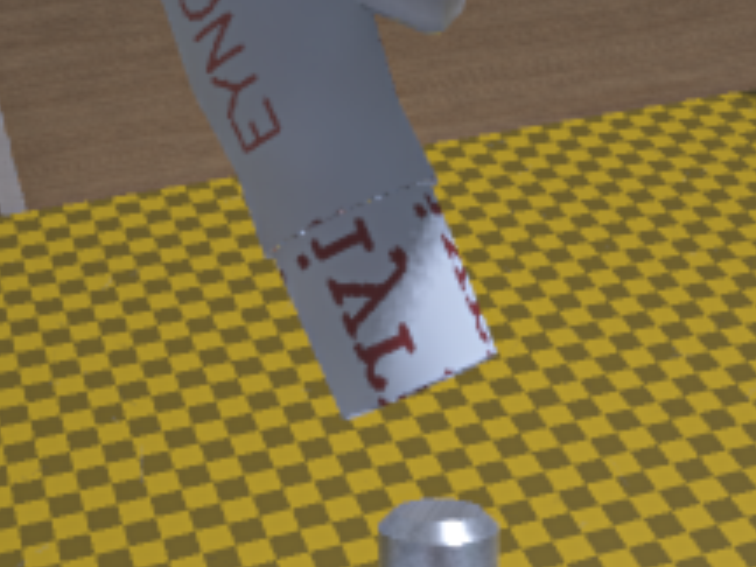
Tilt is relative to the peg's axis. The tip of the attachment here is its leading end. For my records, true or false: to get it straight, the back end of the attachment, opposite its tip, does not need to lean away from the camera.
True
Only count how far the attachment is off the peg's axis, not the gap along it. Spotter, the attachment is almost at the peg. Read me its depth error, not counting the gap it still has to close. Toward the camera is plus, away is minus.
-5.3 mm
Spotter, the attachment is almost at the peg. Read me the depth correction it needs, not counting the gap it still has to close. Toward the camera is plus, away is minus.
+5.3 mm
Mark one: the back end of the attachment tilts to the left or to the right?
left
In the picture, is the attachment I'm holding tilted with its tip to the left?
No
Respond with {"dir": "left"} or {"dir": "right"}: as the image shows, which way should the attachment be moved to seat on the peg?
{"dir": "right"}
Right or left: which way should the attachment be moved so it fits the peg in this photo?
right
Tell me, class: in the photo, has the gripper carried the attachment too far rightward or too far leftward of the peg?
It has carried it too far leftward.
